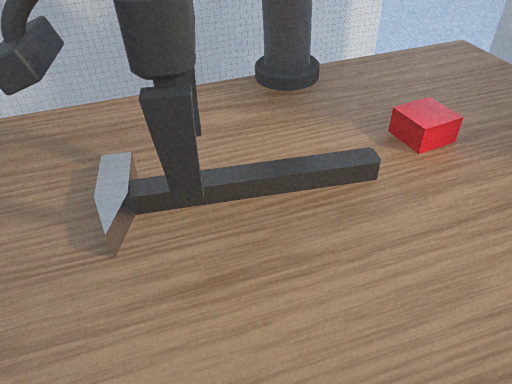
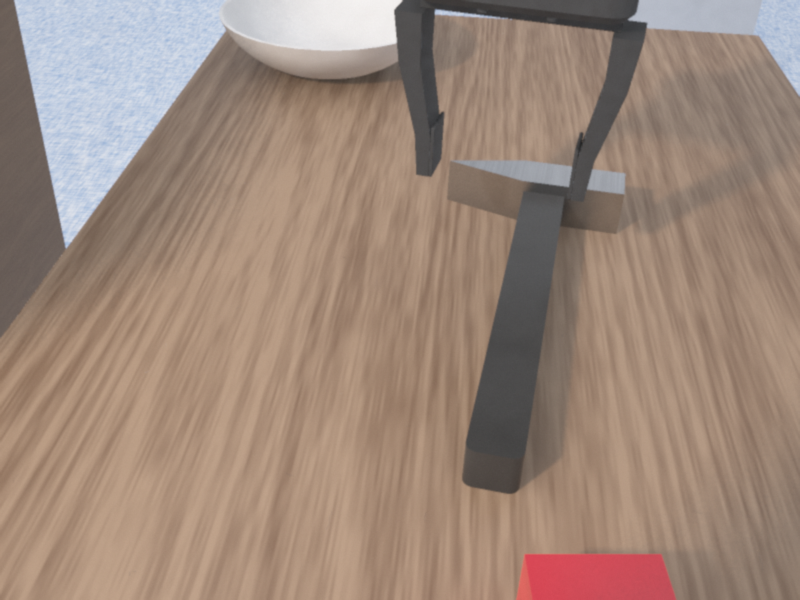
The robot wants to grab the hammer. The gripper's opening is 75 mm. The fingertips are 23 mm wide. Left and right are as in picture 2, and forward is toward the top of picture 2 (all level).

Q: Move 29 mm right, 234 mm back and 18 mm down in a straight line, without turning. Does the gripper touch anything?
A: No
